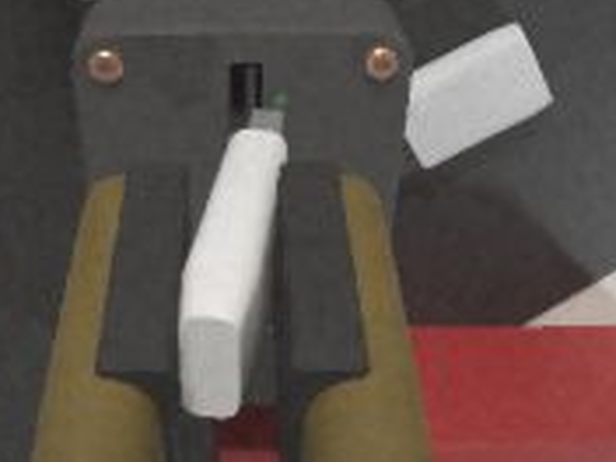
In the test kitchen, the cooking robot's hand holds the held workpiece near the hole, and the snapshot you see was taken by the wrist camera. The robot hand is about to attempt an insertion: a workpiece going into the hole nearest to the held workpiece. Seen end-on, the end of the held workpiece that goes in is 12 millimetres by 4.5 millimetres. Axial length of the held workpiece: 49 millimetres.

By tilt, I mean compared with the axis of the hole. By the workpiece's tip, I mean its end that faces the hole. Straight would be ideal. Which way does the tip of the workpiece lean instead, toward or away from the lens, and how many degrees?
Away from the lens, 6°
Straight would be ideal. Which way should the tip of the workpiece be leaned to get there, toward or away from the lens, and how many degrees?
Toward the lens, 6°
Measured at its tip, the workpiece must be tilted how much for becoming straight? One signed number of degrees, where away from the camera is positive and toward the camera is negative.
-6°
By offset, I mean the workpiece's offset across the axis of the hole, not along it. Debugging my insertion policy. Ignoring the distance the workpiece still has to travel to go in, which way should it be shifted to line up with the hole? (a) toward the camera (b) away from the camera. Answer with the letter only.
a
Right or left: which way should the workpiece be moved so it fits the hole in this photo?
left
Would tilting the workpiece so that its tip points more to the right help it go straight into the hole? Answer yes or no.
no
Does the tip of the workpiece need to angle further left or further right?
Further left
